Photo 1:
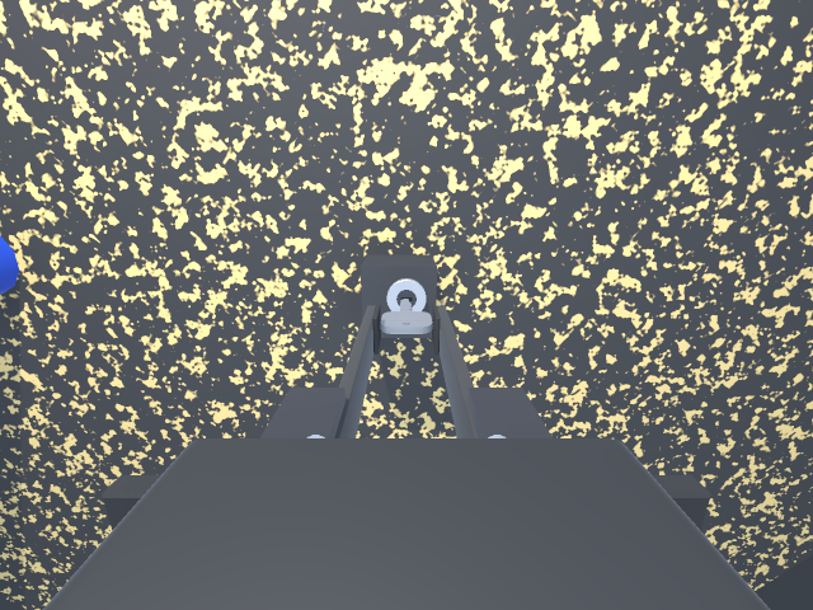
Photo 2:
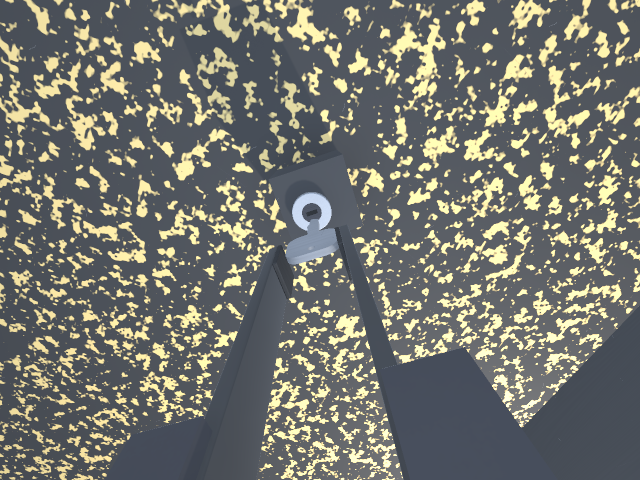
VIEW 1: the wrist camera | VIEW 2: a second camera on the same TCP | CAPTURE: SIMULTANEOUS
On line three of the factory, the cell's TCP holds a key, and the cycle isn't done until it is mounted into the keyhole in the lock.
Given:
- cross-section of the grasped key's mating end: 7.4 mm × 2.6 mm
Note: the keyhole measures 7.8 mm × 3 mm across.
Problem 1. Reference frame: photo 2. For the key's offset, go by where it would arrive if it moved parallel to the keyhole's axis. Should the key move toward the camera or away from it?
toward
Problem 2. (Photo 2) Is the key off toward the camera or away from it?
away
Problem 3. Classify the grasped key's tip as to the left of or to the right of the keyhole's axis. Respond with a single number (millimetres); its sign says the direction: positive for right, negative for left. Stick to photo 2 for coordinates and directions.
0.9
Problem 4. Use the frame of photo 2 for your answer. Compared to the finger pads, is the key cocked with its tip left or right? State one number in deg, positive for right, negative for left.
0
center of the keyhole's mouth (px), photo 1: (406, 299)
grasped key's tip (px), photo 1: (406, 300)
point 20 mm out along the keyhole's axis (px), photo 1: (406, 307)
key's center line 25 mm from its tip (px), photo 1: (406, 312)
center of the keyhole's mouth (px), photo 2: (311, 212)
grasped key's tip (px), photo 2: (312, 221)
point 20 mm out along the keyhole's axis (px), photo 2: (311, 221)
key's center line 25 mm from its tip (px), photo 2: (312, 234)
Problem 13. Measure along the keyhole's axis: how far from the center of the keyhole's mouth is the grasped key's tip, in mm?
Can't tell exactly at this size: roughly 0 to 20 mm. A closer look would help.
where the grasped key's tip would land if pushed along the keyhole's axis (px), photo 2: (313, 216)
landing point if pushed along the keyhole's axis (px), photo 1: (406, 295)
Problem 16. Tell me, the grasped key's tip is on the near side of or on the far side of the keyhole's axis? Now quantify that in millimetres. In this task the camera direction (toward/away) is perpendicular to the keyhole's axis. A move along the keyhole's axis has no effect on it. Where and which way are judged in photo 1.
2.4 mm to the near side
